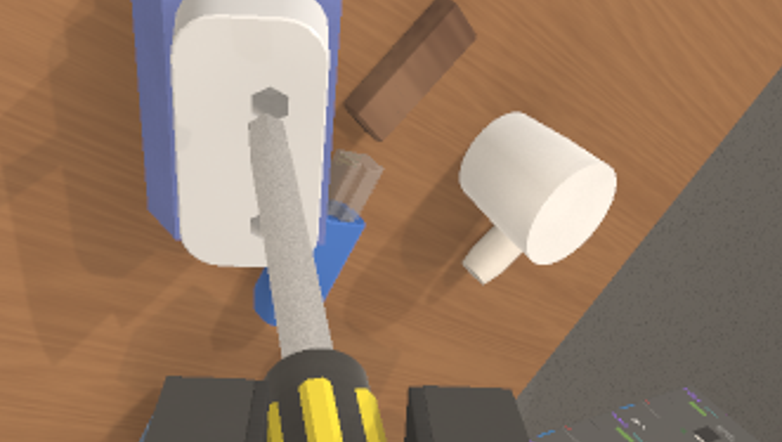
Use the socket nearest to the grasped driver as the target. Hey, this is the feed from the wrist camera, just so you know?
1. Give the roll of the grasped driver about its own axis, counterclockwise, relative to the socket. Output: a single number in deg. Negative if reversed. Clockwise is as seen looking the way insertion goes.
1.4
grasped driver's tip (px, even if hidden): (265, 130)
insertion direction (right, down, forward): [-0.02, -0.76, 0.65]
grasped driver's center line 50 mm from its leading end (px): (295, 290)
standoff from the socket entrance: 7.3 mm
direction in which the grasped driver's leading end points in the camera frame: [-0.13, -0.67, 0.73]
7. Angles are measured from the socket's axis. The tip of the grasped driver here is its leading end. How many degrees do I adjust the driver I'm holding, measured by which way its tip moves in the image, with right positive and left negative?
6.2°
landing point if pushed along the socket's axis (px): (266, 106)
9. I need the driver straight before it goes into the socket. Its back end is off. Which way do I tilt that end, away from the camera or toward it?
Away from the camera.
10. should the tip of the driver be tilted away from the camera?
no
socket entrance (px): (269, 105)
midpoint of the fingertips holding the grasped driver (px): (336, 433)
